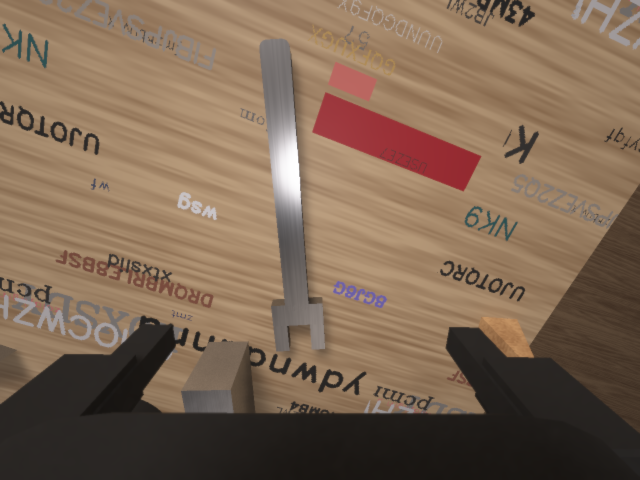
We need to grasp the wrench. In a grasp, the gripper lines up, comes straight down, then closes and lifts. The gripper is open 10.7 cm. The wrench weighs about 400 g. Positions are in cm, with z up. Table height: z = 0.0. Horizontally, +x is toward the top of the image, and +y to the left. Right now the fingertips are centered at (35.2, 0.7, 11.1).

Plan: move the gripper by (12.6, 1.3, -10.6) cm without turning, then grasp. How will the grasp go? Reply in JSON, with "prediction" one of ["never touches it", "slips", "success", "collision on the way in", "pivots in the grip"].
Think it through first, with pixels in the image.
Open fingertips: (206, 57) and (376, 62)
Their height above the table: 0.5 cm
Way in: clear.
The fingers overlap it by 0.6 cm from their tips.
Width at the pads: 1.8 cm
Once gripped, the pads press on it head-on.
Weight: about 400 g
Center of mass: (291, 231), 11.3 cm horizontally from the middle of where it's gripped
That's more twist than the pads can resist.
Answer: {"prediction": "pivots in the grip"}

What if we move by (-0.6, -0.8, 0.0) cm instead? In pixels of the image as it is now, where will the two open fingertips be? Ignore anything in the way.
(198, 346) and (462, 348)

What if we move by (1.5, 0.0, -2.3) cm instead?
(195, 273) and (427, 276)

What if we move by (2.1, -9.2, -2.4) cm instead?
(394, 260) and (620, 263)

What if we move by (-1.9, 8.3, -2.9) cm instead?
(45, 333) and (256, 334)
